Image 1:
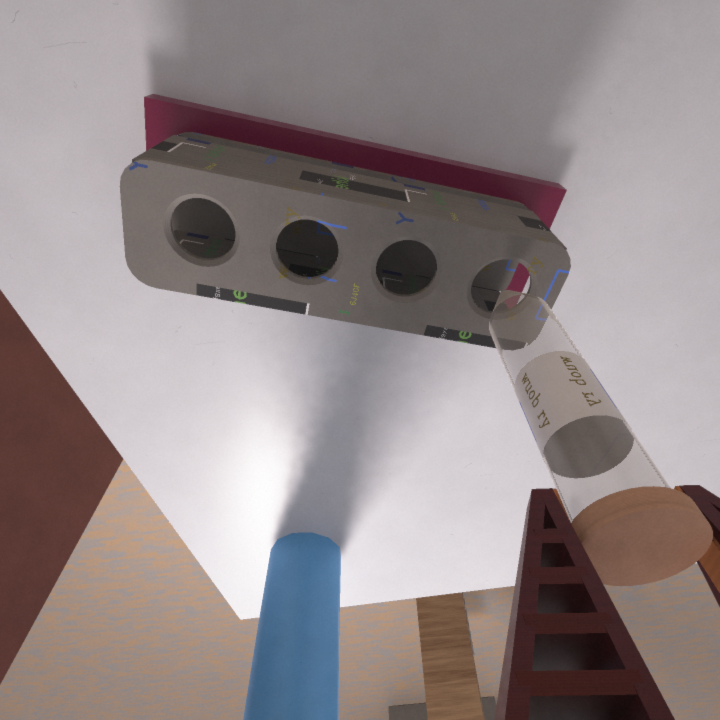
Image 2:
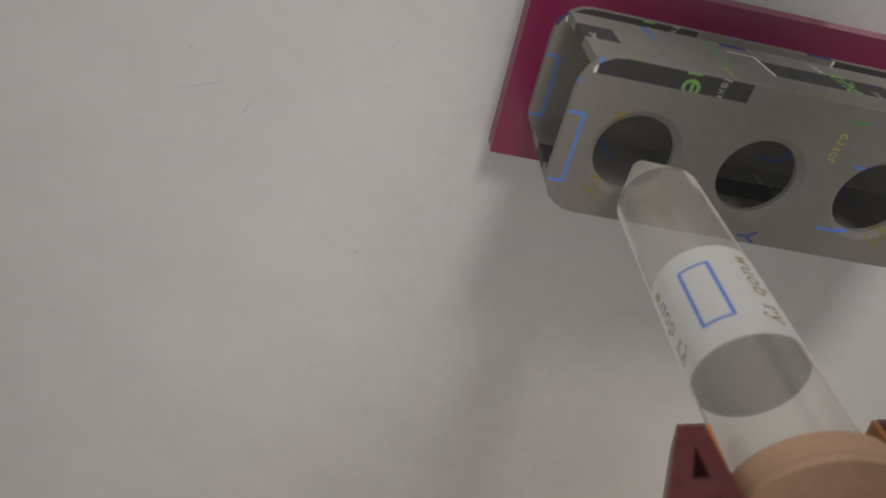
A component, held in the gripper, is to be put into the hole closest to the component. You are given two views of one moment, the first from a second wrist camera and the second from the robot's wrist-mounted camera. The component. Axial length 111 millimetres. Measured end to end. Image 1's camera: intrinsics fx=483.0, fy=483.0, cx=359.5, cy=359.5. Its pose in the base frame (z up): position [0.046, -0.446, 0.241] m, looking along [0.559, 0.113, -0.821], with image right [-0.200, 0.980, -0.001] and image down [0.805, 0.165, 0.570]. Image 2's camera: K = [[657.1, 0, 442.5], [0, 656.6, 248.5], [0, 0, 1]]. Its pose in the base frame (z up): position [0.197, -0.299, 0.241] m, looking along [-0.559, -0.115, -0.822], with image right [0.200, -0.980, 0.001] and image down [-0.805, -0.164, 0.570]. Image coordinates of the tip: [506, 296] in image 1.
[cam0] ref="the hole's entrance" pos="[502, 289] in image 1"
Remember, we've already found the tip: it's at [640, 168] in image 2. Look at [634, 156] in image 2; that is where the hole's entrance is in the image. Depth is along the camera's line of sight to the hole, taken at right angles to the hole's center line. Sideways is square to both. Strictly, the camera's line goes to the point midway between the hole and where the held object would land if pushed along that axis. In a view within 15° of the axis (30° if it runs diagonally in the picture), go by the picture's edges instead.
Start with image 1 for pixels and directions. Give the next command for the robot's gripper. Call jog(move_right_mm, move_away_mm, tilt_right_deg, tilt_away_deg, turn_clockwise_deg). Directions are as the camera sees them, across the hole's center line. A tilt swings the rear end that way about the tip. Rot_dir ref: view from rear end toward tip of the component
jog(-0.1, 0.6, 0, 0, 0)
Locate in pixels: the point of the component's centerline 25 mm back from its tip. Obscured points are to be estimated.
[523, 329]
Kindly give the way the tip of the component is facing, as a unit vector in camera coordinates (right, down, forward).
[0.00, -0.57, 0.82]
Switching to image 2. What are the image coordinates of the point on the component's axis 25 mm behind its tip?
[664, 214]
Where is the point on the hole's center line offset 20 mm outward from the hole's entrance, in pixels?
[652, 189]
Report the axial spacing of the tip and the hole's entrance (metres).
0.007
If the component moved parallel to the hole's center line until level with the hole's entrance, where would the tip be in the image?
[634, 157]
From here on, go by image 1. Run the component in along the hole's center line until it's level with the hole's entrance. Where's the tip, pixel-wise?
[501, 288]
